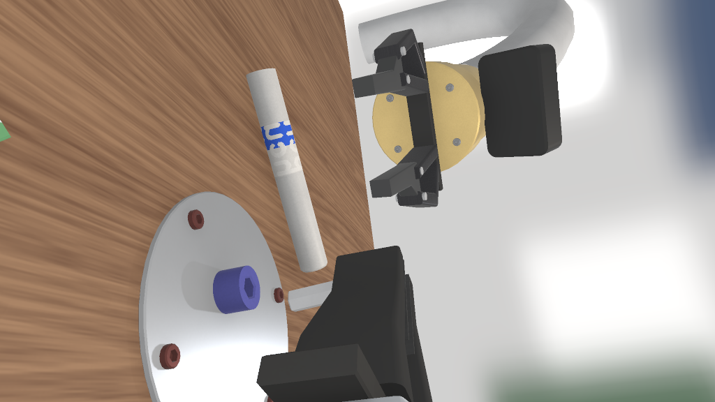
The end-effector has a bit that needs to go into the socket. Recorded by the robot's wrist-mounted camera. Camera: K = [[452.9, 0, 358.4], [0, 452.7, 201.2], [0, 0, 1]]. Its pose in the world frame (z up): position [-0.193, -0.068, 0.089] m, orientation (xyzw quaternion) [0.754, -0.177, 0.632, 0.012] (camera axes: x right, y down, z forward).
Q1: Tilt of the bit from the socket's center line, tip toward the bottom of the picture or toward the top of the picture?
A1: Down

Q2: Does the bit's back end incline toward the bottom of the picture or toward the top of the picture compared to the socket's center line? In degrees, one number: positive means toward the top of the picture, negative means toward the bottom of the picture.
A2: 3

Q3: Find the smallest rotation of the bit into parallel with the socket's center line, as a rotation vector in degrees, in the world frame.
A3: [1, -6, 0]
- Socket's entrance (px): (250, 287)
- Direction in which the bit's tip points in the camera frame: [-0.96, 0.25, 0.10]

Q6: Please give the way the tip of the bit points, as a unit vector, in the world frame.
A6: [-0.11, -0.01, -0.99]

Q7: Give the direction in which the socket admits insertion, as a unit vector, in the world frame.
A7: [0.00, 0.00, -1.00]

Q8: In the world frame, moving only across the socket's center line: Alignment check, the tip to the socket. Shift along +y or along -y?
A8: +y

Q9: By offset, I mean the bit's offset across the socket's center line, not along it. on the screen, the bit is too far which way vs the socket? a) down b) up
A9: a

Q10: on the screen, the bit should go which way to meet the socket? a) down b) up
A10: b

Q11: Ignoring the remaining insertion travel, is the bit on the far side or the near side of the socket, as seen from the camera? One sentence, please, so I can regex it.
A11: It is on the near side.

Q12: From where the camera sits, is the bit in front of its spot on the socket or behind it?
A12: in front
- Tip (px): (290, 301)
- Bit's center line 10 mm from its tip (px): (319, 295)

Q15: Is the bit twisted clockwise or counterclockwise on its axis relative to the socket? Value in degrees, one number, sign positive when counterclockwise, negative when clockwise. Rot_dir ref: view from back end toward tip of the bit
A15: -14
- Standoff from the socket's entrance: 16 mm
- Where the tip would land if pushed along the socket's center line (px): (247, 309)
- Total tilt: 6°
